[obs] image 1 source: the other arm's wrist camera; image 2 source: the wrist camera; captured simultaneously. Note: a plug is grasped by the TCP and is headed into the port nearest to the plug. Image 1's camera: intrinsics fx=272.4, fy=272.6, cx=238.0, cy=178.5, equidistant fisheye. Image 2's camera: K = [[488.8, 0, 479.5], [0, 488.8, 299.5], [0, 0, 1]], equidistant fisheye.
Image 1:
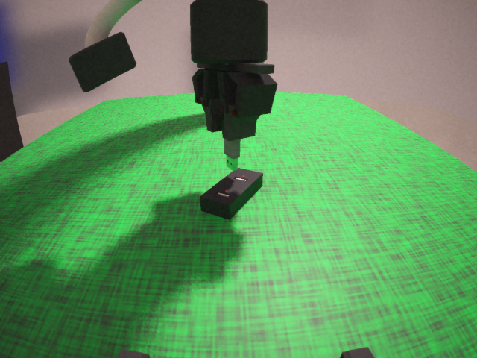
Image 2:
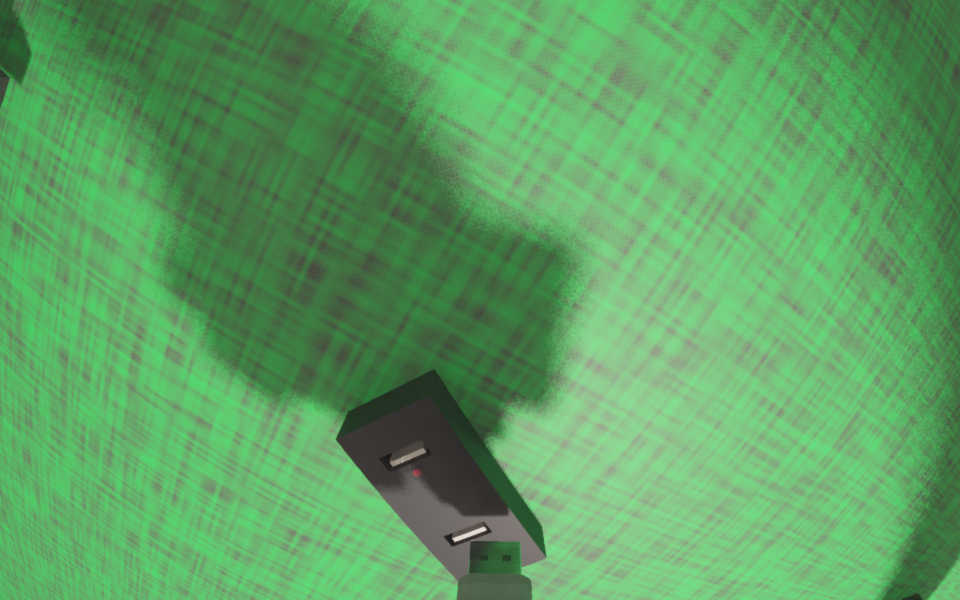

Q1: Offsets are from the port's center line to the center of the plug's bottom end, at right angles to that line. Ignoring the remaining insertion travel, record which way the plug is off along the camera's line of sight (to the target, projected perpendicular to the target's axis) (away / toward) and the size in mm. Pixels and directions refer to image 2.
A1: Toward, 4.7 mm
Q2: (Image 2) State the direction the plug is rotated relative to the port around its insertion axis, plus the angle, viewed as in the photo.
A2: clockwise, 29.0°
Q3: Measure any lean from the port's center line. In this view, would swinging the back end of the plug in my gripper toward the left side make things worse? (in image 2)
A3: Yes
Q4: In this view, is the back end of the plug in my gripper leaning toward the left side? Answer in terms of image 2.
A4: Yes
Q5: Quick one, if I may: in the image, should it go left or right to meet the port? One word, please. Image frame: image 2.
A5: left
